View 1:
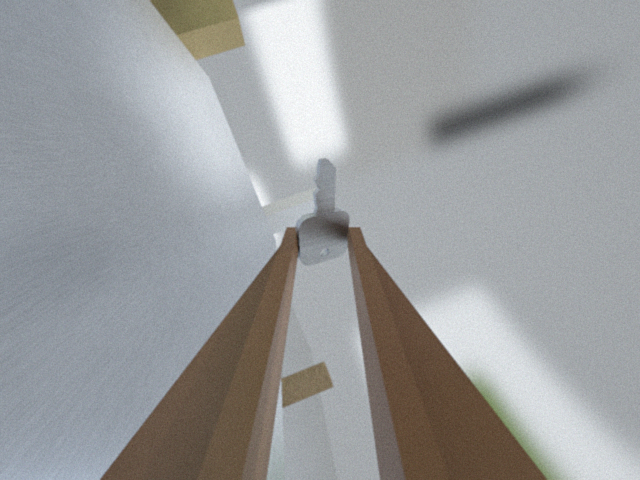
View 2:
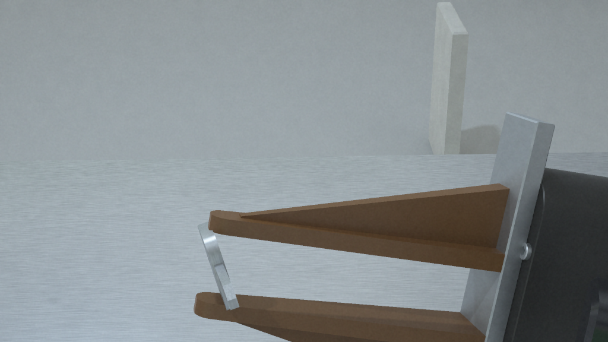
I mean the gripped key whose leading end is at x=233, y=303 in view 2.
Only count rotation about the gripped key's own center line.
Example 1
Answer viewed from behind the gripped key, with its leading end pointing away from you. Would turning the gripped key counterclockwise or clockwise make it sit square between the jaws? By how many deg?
counterclockwise, 27.0°
